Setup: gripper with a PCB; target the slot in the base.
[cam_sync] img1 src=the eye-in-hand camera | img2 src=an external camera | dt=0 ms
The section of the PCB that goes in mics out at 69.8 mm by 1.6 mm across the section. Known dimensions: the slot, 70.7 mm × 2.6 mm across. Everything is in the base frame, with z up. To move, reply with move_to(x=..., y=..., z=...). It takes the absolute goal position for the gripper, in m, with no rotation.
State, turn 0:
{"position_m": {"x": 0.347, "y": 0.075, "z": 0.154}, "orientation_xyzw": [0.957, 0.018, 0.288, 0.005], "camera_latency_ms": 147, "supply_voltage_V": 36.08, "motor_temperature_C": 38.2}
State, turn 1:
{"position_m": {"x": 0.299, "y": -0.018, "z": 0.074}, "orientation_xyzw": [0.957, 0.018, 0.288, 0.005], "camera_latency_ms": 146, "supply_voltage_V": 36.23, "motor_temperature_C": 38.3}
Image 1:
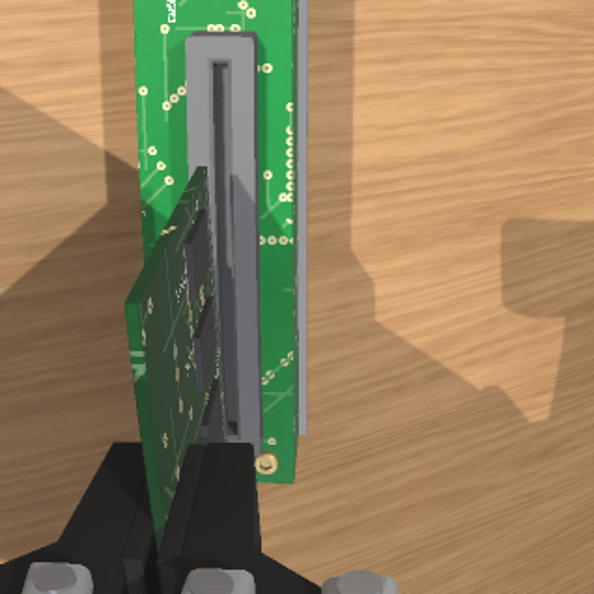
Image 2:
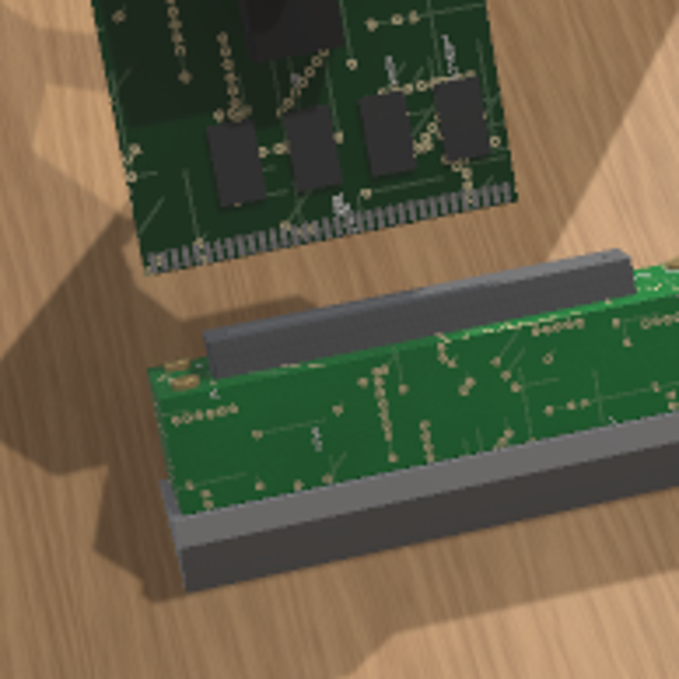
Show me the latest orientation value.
[0.957, 0.018, 0.288, 0.005]

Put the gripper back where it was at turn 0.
move_to(x=0.347, y=0.075, z=0.154)

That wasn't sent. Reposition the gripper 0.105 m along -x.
move_to(x=0.194, y=-0.018, z=0.074)
